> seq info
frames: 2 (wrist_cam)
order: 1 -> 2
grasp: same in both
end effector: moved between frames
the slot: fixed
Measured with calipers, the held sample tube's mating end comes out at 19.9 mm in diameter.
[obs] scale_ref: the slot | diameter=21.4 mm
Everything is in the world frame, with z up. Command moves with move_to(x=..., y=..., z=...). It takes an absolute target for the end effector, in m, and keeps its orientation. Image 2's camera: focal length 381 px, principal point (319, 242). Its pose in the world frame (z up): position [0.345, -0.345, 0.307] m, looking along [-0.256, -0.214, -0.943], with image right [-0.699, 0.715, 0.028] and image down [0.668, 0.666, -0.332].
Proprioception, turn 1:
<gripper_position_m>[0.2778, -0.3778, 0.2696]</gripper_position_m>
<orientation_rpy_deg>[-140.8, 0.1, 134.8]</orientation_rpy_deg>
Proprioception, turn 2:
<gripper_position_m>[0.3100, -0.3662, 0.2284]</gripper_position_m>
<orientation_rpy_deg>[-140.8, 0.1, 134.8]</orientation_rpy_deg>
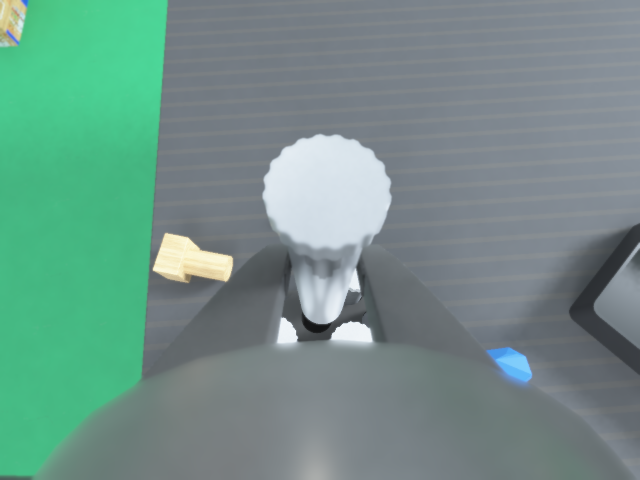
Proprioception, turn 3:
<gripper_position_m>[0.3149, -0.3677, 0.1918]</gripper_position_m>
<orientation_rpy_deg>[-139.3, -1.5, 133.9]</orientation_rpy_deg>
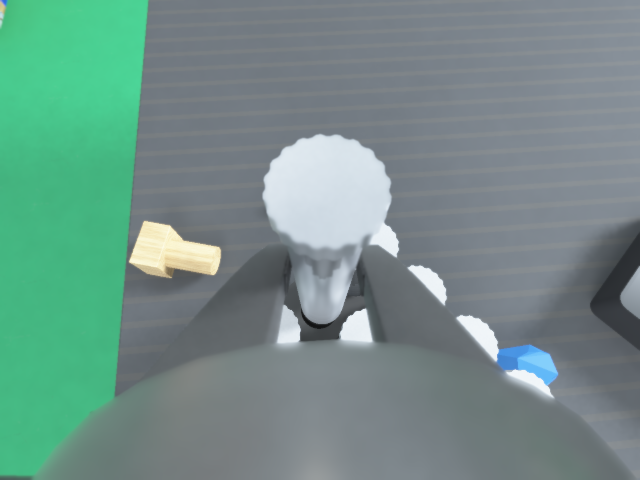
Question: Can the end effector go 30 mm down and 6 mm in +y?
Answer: move_to(x=0.3149, y=-0.3617, z=0.1618)

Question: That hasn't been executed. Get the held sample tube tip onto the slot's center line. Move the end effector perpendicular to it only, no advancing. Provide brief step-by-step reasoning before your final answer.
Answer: Now at [0.3149, -0.3677, 0.1918]
Move by [-0.0027, -0.0028, 0.0000]
x: 0.3149 - 0.0027 = 0.3122
y: -0.3677 - 0.0028 = -0.3705
z: 0.1918 + 0.0000 = 0.1918
=> move_to(x=0.3122, y=-0.3705, z=0.1918)

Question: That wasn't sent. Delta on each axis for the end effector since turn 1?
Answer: [0.0371, 0.0101, -0.0778]
